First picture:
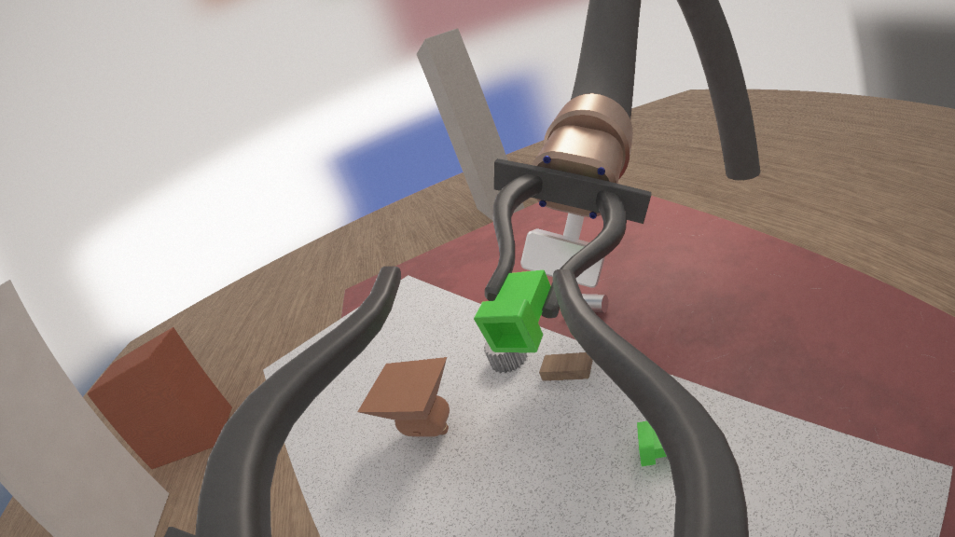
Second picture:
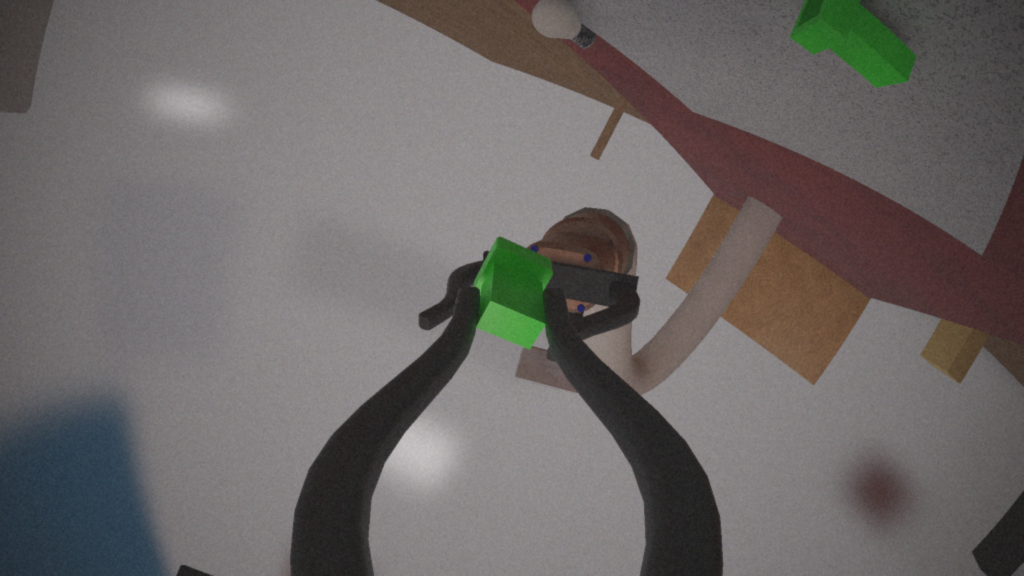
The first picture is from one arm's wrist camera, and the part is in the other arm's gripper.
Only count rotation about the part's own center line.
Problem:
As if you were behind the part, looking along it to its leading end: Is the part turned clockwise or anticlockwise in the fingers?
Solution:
Clockwise
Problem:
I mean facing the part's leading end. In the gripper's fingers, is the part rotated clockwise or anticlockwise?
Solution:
Anticlockwise
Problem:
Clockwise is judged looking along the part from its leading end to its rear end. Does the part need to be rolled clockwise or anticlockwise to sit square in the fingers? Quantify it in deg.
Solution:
25 deg clockwise
